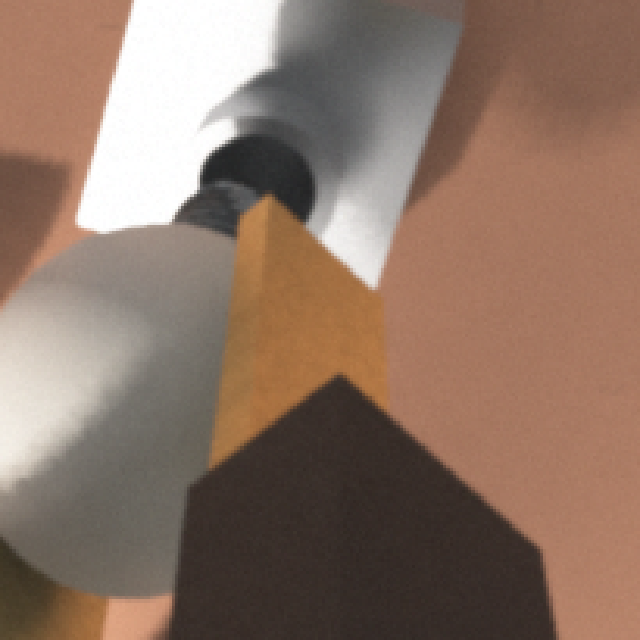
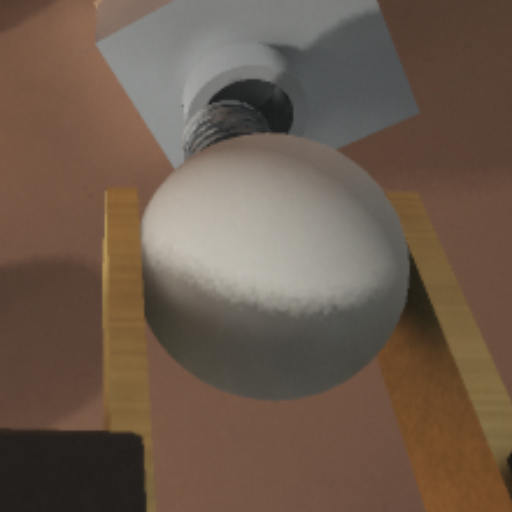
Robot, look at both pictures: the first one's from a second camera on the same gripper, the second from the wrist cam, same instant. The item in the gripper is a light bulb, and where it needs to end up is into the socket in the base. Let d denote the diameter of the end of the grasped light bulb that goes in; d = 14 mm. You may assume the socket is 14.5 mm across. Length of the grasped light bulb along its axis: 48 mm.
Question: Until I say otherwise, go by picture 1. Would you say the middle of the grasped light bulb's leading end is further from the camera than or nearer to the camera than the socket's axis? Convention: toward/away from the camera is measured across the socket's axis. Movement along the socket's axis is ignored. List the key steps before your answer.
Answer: Picture 1: leading end at (227, 236), socket at (256, 190)
Picture 2: leading end at (224, 139), socket at (247, 120)
Let g be the gap along the axis, d the offset away from picture 1's camera, and s the offset to the right in picture 1
s ≈ -1.4 mm
In picture 1 it looks 5.9 mm out along the axis: 0.5 g + 0.86 d + 0.01 s = 5.9
In picture 2 it looks -4.1 mm across the axis (right is positive): -0.99 d + 0.15 s = -4.1
Solving: g = 5.1 mm, d = 3.9 mm
Final answer: further

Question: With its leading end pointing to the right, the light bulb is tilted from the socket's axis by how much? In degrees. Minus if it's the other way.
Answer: 3

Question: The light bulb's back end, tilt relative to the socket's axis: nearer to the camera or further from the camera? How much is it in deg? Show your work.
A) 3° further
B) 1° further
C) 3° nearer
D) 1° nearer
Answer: If it were straight, the light bulb would be seen about 32° from end-on
It's seen about 29° from end-on
Its back end leans 32 - 29 = 3° nearer to the camera, so its leading end points further from the camera
Final answer: C
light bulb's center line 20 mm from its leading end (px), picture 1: (182, 329)
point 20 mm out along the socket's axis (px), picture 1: (223, 286)
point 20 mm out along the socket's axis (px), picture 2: (267, 193)
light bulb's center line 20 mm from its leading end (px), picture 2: (247, 209)
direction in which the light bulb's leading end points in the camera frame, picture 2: [0.03, -0.55, 0.84]
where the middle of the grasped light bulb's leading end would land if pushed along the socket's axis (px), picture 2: (221, 123)
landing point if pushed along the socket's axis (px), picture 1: (235, 214)
